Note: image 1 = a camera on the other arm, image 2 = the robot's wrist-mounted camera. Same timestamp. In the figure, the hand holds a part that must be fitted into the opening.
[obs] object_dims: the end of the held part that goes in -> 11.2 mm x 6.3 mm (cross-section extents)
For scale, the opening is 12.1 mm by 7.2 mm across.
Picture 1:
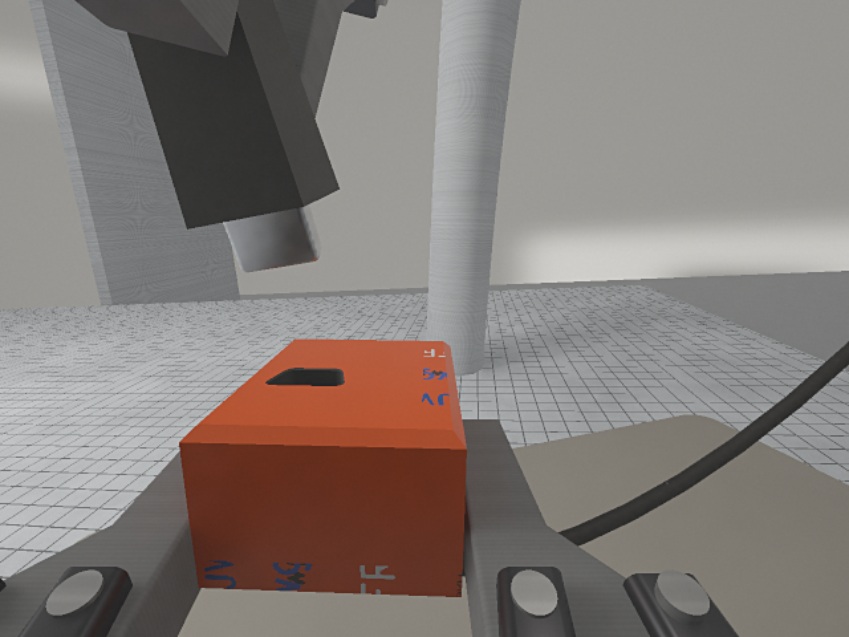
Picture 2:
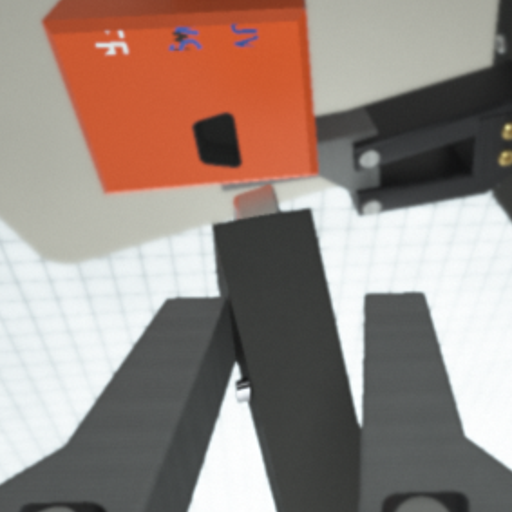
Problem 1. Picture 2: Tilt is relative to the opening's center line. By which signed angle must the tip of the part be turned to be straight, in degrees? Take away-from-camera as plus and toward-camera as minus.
+9°
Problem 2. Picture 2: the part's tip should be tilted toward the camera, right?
no
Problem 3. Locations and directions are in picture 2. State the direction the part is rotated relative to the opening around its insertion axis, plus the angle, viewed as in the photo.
clockwise, 6°
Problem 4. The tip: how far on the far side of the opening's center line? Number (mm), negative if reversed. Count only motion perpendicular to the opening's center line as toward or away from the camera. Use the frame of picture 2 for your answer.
-1.7
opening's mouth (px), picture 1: (309, 376)
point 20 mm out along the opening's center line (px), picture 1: (303, 254)
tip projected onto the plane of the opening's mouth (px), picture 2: (256, 138)
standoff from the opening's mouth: 19.8 mm
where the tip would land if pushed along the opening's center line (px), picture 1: (296, 394)
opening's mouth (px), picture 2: (217, 142)
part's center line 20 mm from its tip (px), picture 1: (235, 101)
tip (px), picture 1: (288, 260)
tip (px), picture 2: (253, 209)
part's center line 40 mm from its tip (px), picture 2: (319, 485)
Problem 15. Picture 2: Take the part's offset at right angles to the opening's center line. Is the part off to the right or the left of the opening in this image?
The right
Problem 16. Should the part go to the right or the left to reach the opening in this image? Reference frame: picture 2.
The left
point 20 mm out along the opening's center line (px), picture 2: (206, 215)
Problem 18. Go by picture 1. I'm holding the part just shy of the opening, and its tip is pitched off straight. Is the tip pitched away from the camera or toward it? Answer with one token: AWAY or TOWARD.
AWAY
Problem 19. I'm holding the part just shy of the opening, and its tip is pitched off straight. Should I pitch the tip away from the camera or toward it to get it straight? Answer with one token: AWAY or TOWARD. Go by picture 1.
TOWARD
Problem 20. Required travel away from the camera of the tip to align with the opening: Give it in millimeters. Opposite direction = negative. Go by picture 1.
6.9
